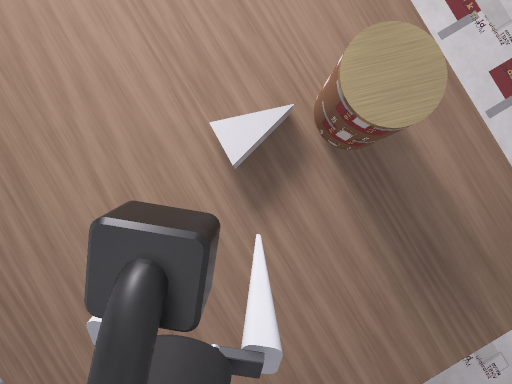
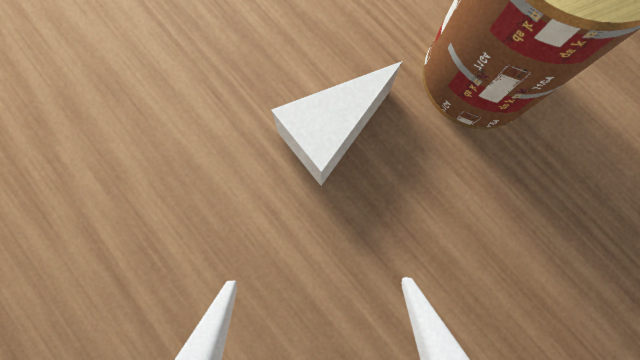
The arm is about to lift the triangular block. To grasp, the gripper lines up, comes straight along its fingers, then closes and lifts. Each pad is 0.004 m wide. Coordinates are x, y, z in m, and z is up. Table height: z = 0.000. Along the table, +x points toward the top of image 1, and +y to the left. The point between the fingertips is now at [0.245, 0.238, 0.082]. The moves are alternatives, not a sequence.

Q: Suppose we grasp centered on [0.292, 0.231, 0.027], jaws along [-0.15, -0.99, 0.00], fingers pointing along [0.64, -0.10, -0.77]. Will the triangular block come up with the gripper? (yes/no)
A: no

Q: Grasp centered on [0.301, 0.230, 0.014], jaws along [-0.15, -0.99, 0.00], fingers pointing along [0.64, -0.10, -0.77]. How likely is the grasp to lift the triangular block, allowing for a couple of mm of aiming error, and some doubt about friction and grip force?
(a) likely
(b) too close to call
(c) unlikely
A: b

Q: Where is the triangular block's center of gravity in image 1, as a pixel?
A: [246, 134]

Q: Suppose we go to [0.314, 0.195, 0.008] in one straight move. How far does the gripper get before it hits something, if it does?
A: About 0.091 m

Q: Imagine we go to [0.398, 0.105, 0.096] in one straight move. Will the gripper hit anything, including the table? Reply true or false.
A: true

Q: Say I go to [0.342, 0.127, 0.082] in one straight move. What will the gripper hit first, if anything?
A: The can
